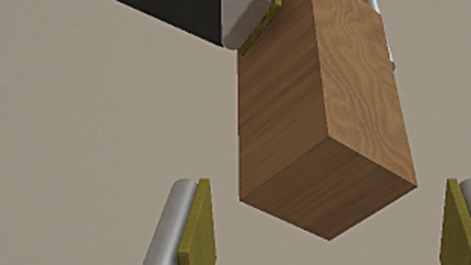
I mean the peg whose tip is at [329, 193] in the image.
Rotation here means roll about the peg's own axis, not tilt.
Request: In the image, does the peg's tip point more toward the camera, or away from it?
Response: toward
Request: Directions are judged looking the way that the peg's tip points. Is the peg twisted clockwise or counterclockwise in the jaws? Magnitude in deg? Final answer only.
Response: 8° counterclockwise
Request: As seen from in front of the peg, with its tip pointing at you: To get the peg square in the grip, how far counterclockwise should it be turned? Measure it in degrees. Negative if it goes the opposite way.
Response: 8
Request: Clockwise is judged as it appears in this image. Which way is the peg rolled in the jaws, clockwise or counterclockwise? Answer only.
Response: clockwise
